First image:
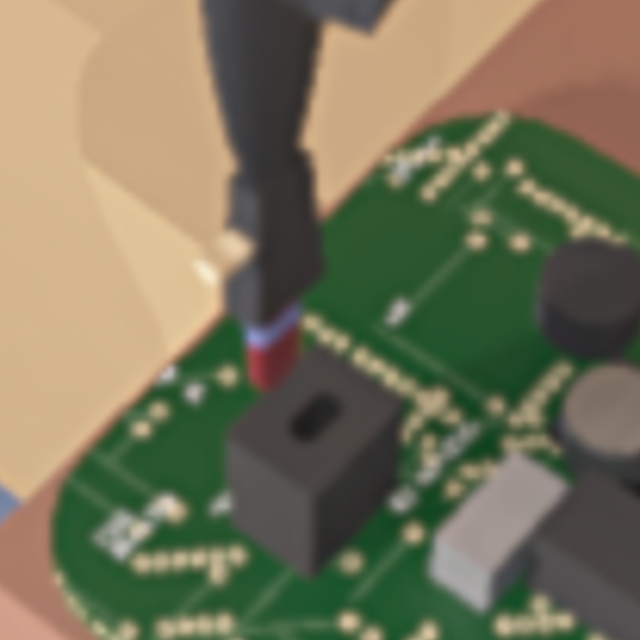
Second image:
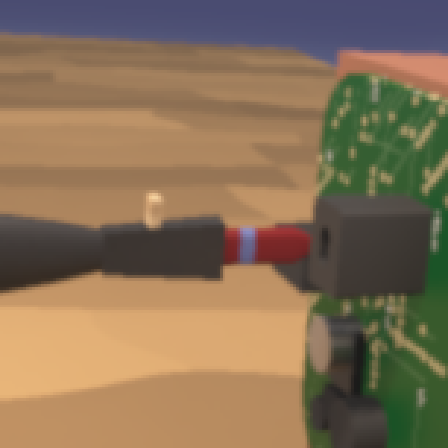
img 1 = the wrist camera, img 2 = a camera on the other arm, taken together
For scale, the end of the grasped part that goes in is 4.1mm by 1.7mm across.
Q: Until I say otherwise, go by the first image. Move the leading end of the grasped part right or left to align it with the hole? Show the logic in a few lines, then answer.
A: Tip at (274, 380), hole at (316, 416)
Gap along the axis ≈ 3.0 mm
Pushed straight in, it lands at (275, 405)
Its miss has a component of 41.1 px left
Scale that way ≈ 15.05 px/mm
Offset = 41.1 / 15.05 = 2.7 mm
Answer: right
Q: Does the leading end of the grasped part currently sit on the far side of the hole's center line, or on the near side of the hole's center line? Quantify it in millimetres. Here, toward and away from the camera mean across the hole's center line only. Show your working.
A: The first image: tip at (274, 380), hole at (316, 416)
The second image: tip at (309, 244), hole at (324, 246)
Let g be the gap along the axis, d the offset away from the first image's camera, and s the offset to the right in the first image
s ≈ -2.7 mm
In the first image it looks 2.3 mm out along the axis: 0.55 g + 0.84 d + 0.01 s = 2.3
In the second image it looks 1.6 mm out along the axis: 0.92 g - 0.15 d + 0.36 s = 1.6
Solving: g = 2.9 mm, d = 0.8 mm
Answer: 0.8 mm to the far side
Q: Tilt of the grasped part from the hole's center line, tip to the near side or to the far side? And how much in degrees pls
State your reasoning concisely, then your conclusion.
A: Tip at (274, 380)
30 mm back along its center line: (269, 79)
If it were straight, that would be at (271, 78)
The difference has a component of 1.1 px to the near side
At about 13.69 px/mm, that's 1.1 / 13.69 = 0.1 mm
Its back end leans asin(0.1 / 30) = 0° that way
Answer: 0°
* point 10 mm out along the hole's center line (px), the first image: (317, 330)
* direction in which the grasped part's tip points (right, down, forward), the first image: [0.03, 0.57, 0.82]
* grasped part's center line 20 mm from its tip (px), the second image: (126, 250)
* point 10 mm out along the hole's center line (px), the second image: (238, 249)
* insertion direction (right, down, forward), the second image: [0.93, -0.03, 0.38]
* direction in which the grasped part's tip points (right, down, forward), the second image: [0.93, -0.03, 0.38]
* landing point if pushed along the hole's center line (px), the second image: (334, 244)
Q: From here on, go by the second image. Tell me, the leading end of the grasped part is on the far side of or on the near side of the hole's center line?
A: near side
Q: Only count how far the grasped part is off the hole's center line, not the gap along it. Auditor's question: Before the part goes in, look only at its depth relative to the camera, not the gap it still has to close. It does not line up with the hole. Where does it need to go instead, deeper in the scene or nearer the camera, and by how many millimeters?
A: Deeper in the scene, 2.9 mm
